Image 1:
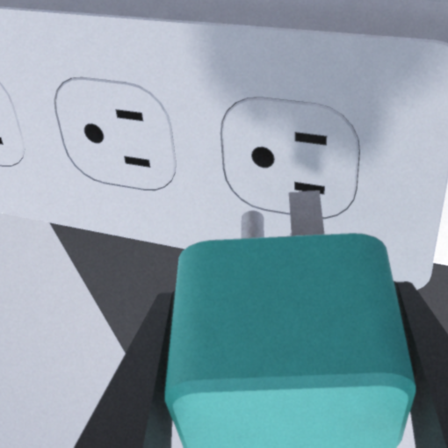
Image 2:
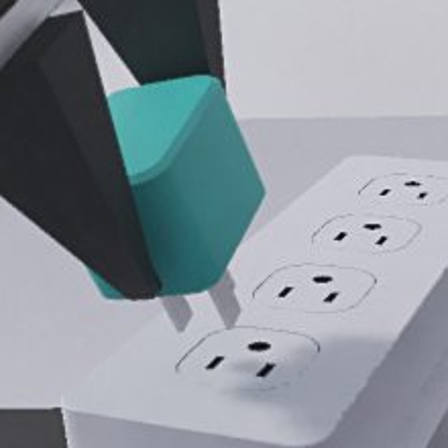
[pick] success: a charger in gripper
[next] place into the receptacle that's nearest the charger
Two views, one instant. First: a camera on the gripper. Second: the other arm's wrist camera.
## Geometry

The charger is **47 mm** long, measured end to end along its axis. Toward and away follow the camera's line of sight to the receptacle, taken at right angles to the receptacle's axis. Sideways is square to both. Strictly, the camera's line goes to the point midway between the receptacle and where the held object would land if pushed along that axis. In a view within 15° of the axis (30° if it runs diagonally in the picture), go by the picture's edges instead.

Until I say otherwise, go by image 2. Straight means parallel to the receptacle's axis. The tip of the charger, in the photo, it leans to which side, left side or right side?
right
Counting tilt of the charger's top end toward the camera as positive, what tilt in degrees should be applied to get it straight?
-12°
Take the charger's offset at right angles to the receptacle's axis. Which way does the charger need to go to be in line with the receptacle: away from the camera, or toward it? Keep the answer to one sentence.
It needs to go toward the camera.
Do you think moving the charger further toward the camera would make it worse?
No
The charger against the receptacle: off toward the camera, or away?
away
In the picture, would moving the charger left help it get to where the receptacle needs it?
No
